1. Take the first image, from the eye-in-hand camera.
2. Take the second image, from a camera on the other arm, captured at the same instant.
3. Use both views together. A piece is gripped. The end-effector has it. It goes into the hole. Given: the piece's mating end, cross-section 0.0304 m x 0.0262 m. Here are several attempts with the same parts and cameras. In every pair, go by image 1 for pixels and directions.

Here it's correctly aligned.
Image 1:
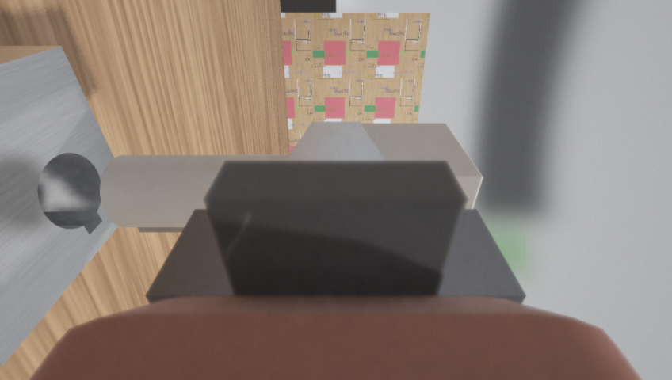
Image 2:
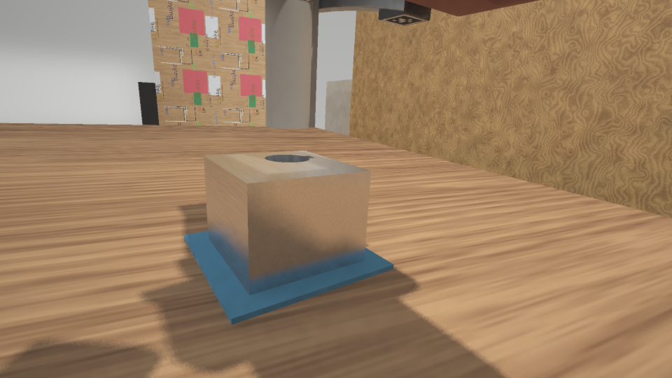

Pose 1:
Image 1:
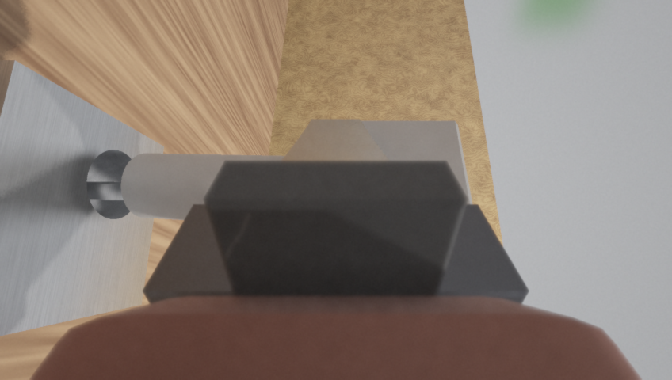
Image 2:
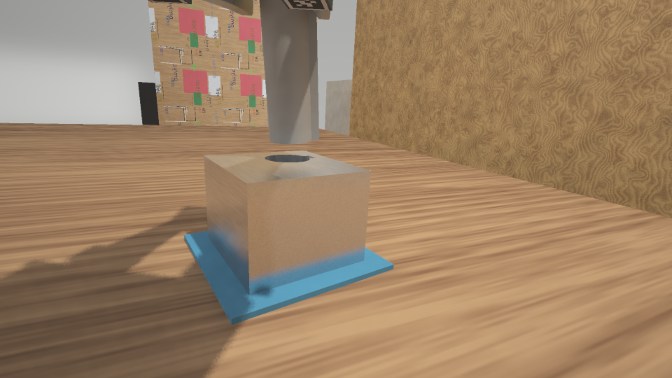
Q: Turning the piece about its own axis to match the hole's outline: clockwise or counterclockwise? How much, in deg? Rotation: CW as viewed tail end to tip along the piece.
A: Counterclockwise, 29.0°

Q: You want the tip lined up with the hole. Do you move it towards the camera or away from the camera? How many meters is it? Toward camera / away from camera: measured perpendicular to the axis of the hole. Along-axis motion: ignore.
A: Towards, 0.0025 m
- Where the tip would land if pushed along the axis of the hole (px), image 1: (121, 185)
